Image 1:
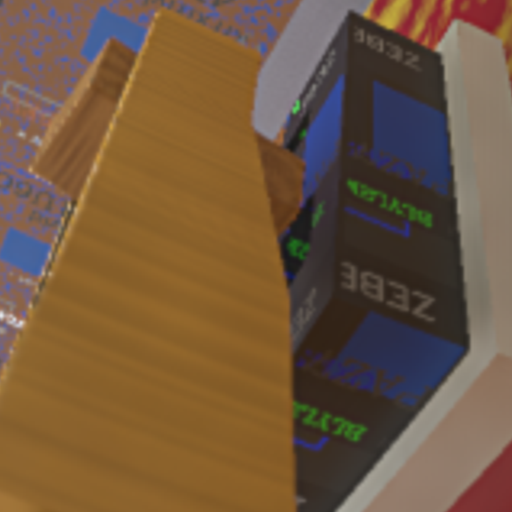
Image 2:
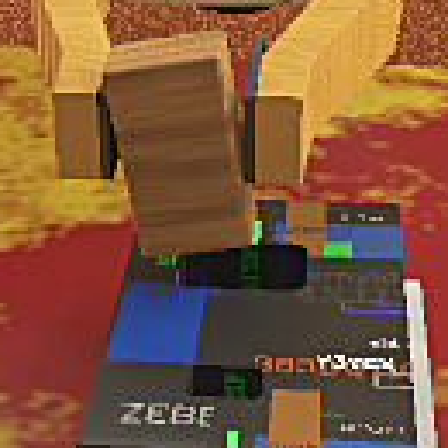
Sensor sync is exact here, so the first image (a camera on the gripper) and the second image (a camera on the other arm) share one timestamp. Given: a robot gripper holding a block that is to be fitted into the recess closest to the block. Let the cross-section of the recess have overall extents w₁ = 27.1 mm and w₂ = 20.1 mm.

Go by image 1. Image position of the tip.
[266, 227]

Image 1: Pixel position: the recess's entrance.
[279, 271]

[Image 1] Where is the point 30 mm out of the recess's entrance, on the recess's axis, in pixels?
[126, 205]

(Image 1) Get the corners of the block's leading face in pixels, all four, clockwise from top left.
[307, 158], [301, 213], [226, 295], [236, 239]

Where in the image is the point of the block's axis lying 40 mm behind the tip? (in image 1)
[71, 104]

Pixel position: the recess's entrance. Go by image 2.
[241, 265]

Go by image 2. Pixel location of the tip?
[200, 235]

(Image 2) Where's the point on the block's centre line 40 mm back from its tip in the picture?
[164, 52]

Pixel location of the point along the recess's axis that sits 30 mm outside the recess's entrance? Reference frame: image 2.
[242, 131]

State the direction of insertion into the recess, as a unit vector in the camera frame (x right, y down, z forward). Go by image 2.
[0.03, 0.87, 0.49]

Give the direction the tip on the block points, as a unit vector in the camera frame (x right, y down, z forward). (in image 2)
[0.20, 0.86, 0.47]

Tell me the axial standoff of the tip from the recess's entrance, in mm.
6.4 mm

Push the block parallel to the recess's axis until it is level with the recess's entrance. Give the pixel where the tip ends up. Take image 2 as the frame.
[201, 262]

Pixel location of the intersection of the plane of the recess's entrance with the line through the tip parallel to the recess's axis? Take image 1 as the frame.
[299, 241]

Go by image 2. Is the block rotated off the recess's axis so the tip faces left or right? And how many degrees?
Right, 9°

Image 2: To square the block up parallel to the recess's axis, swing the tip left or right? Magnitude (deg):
Left, 9°

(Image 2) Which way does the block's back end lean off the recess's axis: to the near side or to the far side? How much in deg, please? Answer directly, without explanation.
Far side, 1°

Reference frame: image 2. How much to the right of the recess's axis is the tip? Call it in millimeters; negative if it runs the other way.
-8.4

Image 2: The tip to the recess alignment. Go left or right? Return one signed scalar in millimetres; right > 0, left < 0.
8.4

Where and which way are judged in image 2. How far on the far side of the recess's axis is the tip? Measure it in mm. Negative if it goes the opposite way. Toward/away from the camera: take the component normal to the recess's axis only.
1.2
